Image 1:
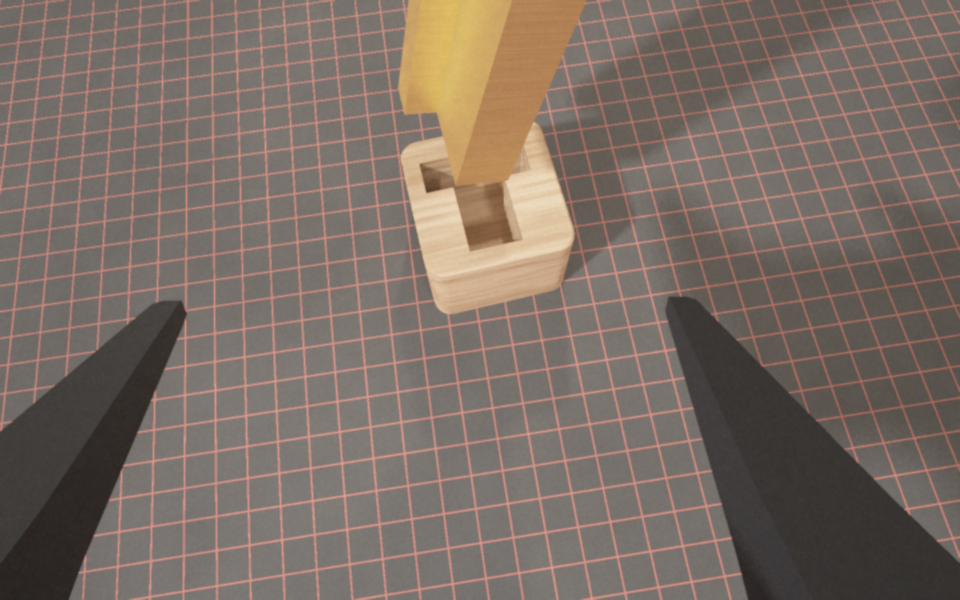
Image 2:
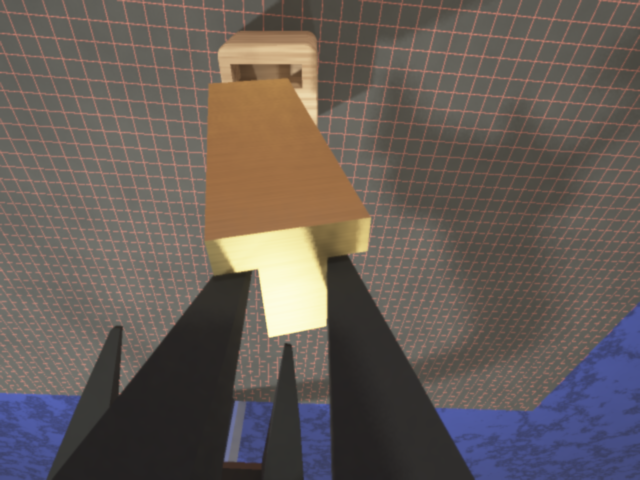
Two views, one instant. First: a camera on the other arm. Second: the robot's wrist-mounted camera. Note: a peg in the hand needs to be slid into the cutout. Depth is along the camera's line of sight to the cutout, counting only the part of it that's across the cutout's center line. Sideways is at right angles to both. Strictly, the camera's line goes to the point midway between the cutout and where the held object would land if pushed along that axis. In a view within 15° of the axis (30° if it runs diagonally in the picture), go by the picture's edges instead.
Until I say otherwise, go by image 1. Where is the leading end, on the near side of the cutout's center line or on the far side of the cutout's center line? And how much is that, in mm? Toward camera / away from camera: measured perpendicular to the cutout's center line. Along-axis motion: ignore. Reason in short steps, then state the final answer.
Image 1: leading end at (468, 132), cutout at (483, 197)
Image 2: leading end at (253, 119), cutout at (269, 100)
Let g be the gap along the axis, d the offset away from image 1's camera, and s the offset to the right in image 1
s ≈ -4.4 mm
In image 1 it looks 22.9 mm out along the axis: 0.49 g + 0.87 d + 0.01 s = 22.9
In image 2 it looks 12.9 mm out along the axis: 0.32 g - 0.92 d - 0.2 s = 12.9
Solving: g = 43.3 mm, d = 2.0 mm
Answer: far side, 2.0 mm
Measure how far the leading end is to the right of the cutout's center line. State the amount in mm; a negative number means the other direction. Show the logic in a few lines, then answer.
Leading end at (468, 132), cutout at (483, 197)
Gap along the axis ≈ 43.3 mm
Pushed straight in, it lands at (472, 193)
Its miss has a component of 10.6 px left
Scale that way ≈ 2.41 px/mm
Offset = 10.6 / 2.41 = 4.4 mm
Answer: -4.4
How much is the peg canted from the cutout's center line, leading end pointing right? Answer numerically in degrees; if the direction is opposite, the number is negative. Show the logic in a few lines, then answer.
Leading end at (468, 132)
50 mm back along its center line: (500, 22)
If it were straight, that would be at (461, 26)
The difference has a component of 39.6 px right
At about 3.58 px/mm, that's 39.6 / 3.58 = 11.1 mm
Its rear end leans asin(11.1 / 50) = 13° that way, so its leading end points left
Answer: -13
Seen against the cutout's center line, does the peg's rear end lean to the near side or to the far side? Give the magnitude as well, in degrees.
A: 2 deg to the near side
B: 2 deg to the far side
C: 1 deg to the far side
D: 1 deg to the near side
B
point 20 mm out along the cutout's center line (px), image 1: (482, 172)
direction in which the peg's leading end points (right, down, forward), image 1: [-0.20, 0.38, 0.90]
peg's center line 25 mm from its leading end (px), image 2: (258, 137)
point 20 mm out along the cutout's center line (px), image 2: (265, 110)
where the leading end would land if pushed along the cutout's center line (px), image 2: (262, 96)
